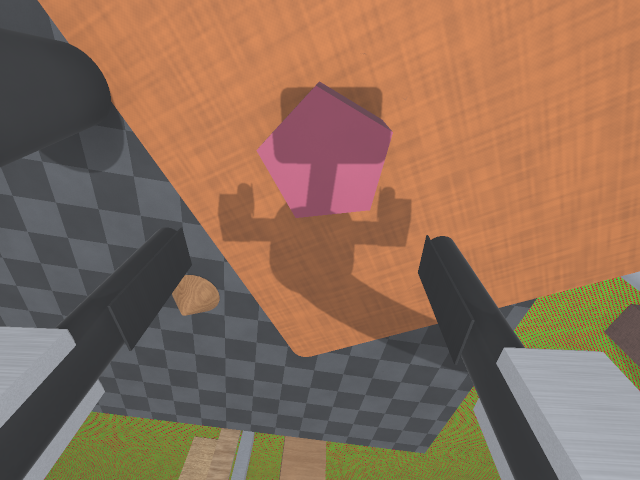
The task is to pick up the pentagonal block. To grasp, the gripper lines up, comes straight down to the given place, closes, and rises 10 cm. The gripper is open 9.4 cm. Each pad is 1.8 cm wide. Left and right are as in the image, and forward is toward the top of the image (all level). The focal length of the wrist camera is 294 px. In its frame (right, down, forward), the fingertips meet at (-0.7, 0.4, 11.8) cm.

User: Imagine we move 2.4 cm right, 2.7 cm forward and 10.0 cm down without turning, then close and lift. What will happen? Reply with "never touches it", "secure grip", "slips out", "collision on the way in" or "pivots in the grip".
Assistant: collision on the way in
